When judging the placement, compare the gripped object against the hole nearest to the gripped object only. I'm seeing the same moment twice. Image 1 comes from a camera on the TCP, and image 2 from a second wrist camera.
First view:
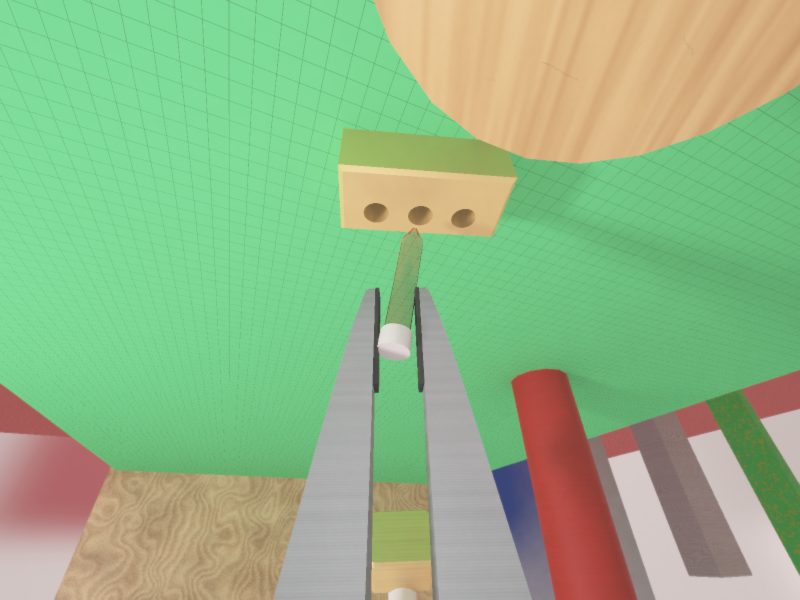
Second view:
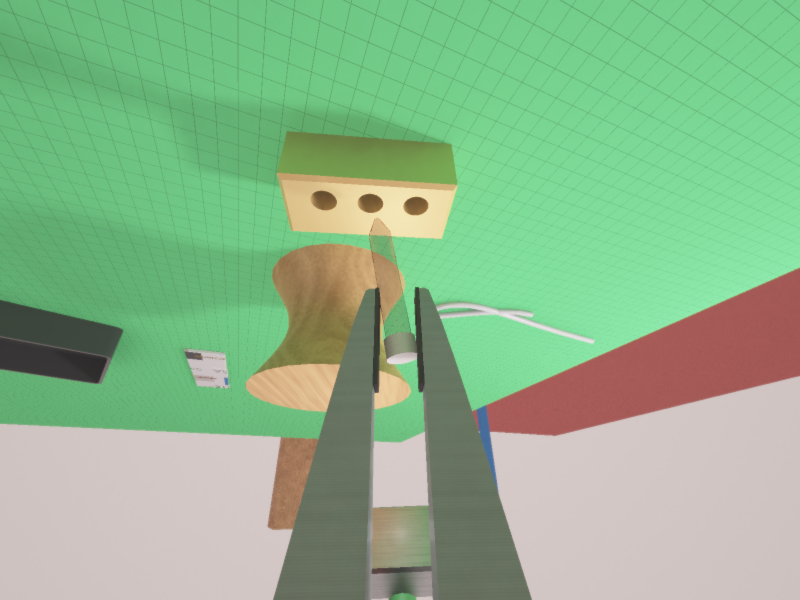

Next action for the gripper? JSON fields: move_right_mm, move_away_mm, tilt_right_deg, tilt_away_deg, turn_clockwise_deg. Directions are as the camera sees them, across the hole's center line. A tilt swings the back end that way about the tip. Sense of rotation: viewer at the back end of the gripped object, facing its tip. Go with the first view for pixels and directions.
{"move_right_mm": 2.9, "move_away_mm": 0.5, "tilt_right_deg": 9, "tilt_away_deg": 4, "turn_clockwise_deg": 0}
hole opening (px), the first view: [420, 215]
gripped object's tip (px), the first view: [414, 229]
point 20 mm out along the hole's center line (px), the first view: [422, 248]
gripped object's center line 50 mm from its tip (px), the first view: [398, 324]
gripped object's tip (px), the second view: [377, 219]
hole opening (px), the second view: [370, 203]
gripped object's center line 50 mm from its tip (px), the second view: [397, 329]
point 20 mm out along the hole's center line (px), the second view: [369, 239]
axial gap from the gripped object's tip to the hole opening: 9.0 mm
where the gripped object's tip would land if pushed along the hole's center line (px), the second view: [377, 204]
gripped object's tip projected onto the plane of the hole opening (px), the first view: [413, 215]
